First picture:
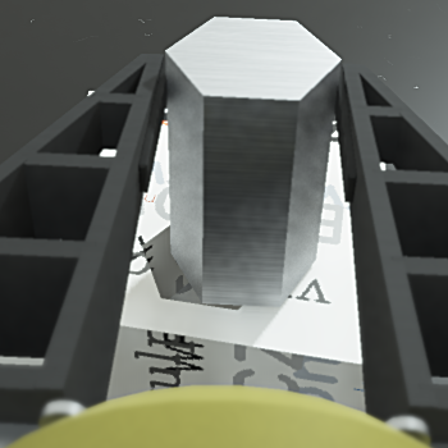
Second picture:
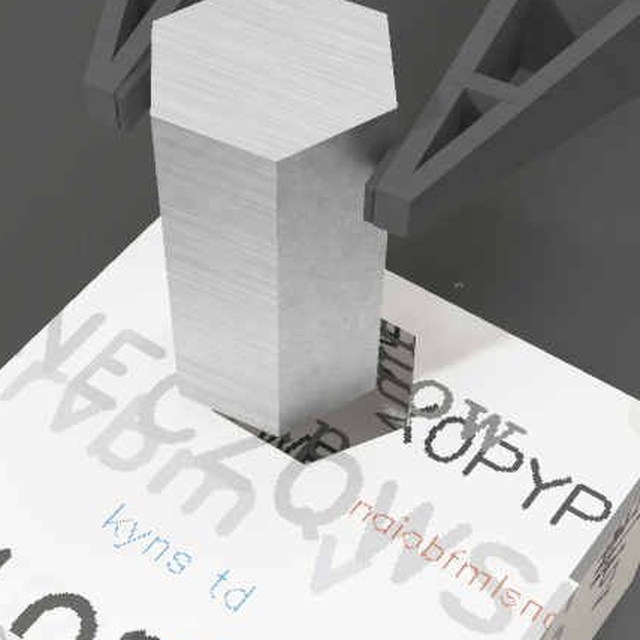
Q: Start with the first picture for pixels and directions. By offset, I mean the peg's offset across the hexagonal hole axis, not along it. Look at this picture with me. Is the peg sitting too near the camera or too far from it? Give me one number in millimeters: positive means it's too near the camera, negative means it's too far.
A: +1 mm
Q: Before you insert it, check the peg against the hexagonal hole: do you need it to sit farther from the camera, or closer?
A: Farther
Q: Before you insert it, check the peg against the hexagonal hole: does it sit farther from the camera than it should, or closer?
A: Closer
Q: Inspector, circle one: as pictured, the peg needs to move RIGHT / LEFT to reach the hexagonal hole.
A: Left
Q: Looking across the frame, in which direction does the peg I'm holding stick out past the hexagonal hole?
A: To the right.
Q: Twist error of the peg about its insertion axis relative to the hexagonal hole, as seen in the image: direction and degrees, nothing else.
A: counterclockwise 8°
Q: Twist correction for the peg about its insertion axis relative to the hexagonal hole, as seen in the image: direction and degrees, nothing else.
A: clockwise 8°
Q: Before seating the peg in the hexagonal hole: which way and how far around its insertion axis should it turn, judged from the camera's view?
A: clockwise 8°
